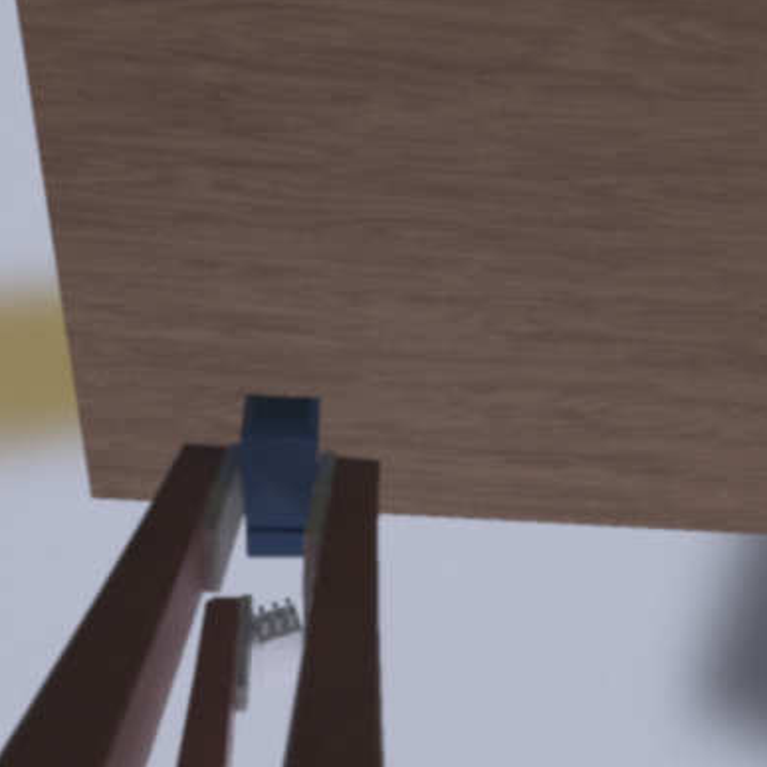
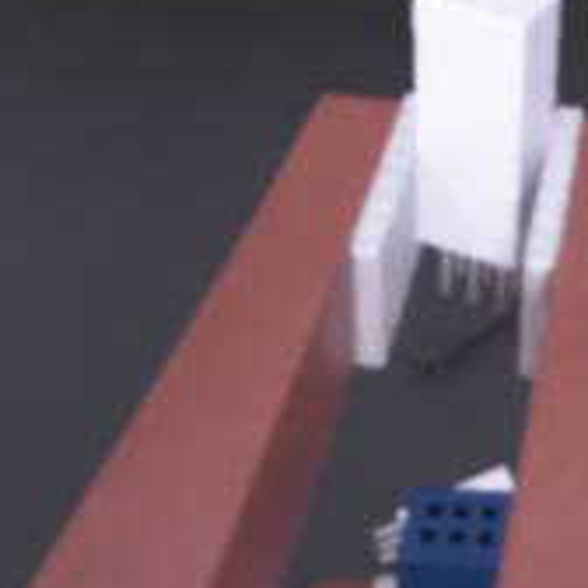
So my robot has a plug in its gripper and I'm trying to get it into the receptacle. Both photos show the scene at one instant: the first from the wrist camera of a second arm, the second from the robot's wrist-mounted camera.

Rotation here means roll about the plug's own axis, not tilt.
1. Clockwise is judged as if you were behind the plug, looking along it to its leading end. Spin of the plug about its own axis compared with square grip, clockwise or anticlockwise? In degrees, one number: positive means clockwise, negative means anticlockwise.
18
